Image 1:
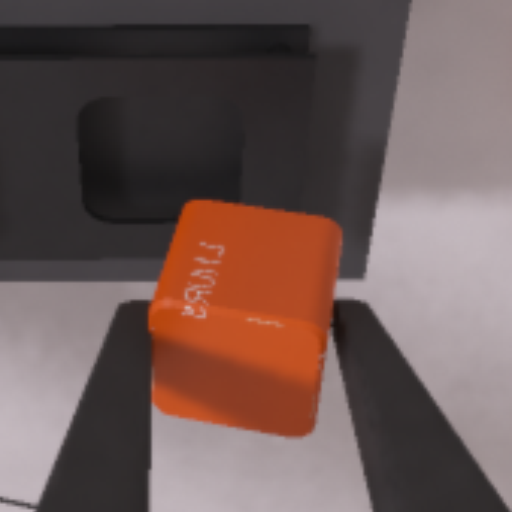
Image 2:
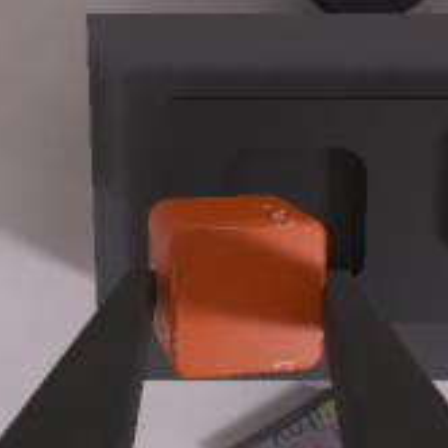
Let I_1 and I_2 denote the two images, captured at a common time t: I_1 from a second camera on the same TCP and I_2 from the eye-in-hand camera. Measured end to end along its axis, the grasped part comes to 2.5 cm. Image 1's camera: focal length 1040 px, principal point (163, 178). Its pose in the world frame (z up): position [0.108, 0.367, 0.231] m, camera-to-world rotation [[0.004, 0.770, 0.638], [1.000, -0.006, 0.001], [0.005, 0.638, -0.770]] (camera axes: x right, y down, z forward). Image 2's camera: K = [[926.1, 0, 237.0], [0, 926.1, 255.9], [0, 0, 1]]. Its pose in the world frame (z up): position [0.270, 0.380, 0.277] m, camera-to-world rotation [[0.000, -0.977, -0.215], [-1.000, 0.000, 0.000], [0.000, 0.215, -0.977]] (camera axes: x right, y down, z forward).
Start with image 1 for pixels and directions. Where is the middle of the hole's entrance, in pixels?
(160, 163)
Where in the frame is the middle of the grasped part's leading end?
(258, 264)
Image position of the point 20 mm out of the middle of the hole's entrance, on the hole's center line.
(161, 232)
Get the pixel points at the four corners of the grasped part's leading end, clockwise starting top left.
(188, 197), (339, 219), (324, 326), (186, 303)
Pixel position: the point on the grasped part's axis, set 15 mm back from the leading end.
(244, 328)
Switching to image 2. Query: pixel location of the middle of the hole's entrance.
(295, 218)
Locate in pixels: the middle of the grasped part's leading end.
(218, 264)
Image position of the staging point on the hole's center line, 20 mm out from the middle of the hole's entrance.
(301, 235)
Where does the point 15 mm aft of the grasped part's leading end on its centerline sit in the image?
(236, 284)
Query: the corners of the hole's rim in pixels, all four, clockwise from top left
(223, 147), (368, 147), (364, 287), (224, 287)
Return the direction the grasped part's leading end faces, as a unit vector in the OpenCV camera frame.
[-0.23, -0.23, 0.95]
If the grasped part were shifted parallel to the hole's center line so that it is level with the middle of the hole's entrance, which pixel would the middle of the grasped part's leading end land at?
(221, 233)
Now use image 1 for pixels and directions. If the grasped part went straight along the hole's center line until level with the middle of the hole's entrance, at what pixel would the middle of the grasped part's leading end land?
(246, 149)
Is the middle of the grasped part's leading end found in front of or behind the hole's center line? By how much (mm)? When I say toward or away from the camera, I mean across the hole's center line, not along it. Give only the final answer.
2.2 mm in front
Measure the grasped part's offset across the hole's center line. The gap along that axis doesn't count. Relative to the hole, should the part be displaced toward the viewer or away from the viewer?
Away from the viewer
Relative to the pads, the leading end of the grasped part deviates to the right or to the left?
right
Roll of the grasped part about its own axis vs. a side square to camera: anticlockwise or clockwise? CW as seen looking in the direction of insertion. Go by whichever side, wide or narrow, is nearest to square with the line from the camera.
anticlockwise
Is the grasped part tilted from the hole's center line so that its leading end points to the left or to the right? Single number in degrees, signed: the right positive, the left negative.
+13
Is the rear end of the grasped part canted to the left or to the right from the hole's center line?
left
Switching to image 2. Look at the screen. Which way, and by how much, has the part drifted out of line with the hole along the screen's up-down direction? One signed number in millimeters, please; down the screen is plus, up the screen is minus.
+3.3 mm
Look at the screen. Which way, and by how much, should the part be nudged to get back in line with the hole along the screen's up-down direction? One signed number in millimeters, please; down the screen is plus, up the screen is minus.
-3.3 mm
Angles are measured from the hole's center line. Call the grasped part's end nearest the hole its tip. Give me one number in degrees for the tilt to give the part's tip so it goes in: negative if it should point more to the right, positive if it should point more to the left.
-13°
